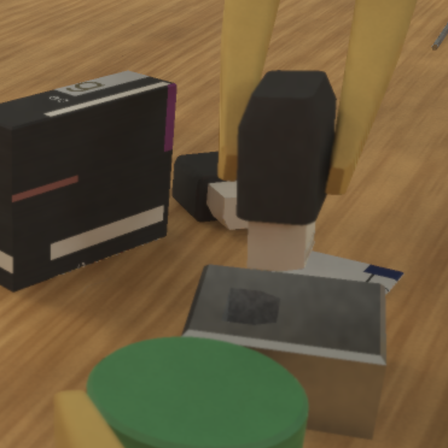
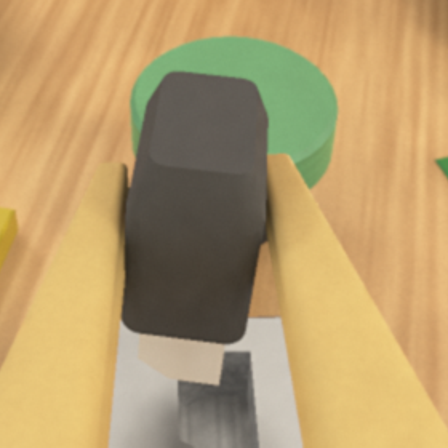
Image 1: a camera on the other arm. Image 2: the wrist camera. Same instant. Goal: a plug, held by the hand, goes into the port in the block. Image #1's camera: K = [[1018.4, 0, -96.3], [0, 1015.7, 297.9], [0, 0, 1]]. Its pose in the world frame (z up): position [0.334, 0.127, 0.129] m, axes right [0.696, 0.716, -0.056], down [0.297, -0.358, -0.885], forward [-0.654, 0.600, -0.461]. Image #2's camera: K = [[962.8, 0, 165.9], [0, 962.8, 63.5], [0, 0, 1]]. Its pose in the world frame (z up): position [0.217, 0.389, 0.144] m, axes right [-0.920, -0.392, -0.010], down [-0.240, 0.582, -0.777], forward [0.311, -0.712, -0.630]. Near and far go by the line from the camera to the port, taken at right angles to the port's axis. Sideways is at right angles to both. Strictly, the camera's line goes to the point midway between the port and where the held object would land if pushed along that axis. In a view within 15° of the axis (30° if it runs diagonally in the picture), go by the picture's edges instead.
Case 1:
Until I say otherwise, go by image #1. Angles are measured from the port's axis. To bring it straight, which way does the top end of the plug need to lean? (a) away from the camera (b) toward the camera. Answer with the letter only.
a

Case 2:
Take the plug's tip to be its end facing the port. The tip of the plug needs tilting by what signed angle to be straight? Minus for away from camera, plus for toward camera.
+2°

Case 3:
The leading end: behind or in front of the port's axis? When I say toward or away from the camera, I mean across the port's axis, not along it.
in front

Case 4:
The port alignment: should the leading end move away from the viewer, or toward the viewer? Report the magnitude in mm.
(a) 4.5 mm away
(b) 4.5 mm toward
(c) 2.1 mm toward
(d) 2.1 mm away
d

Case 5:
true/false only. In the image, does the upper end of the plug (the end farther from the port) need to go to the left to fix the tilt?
false

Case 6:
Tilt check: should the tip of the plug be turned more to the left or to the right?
left

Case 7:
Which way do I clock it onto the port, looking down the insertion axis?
Counterclockwise

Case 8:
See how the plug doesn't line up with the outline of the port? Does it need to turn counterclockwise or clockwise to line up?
counterclockwise

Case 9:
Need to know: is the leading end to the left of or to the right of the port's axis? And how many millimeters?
right, 4.8 mm
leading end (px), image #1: [282, 254]
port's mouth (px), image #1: [252, 306]
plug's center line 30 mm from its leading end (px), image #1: [287, 118]
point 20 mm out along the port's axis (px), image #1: [261, 223]
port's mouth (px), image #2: [216, 401]
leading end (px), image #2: [182, 329]
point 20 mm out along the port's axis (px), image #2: [220, 315]
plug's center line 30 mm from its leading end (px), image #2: [201, 165]
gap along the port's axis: 14.3 mm
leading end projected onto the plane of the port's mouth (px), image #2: [182, 389]
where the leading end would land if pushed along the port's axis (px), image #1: [274, 313]
